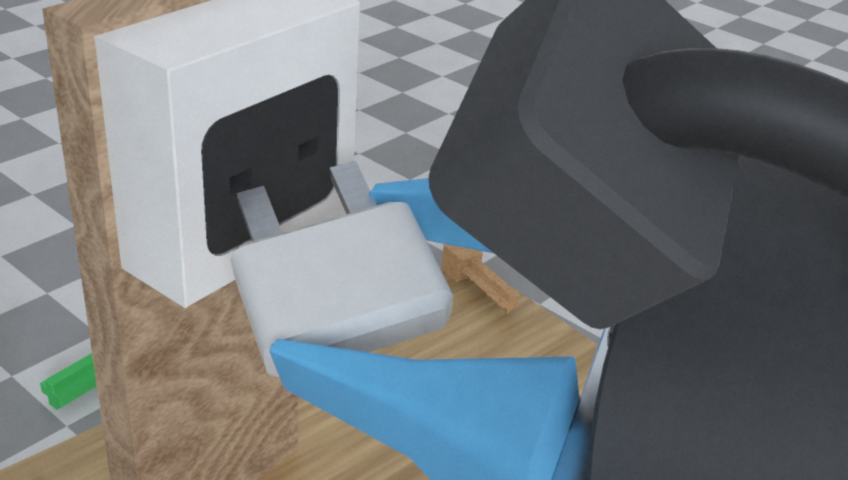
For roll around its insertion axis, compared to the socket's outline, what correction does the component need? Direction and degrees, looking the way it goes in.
Clockwise 14.0°
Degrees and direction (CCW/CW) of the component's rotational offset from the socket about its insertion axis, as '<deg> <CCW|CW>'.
14.0 CCW
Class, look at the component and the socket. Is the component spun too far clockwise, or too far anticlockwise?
anticlockwise
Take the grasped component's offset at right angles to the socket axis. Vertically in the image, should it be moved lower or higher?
Higher
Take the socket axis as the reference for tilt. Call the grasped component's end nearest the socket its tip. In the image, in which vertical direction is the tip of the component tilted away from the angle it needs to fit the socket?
Up
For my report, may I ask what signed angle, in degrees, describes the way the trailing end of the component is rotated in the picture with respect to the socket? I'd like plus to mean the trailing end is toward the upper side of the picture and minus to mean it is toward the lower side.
-30.1°
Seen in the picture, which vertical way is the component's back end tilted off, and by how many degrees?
Down, 30.1°
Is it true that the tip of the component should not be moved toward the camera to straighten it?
No
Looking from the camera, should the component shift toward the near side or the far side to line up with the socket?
Far side
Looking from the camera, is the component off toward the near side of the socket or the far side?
Near side
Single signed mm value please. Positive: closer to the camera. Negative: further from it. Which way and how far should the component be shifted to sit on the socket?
-1.4
